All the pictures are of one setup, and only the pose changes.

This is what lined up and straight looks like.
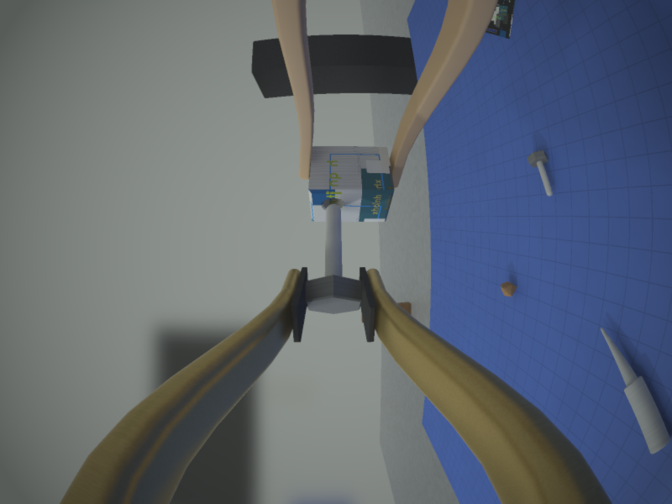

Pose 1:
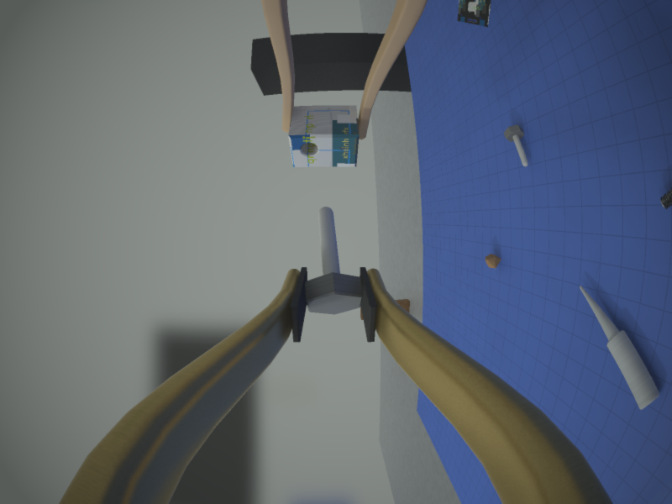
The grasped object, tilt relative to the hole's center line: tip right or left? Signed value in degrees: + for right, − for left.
-5
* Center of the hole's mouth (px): [309, 149]
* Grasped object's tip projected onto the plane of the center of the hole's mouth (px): [326, 148]
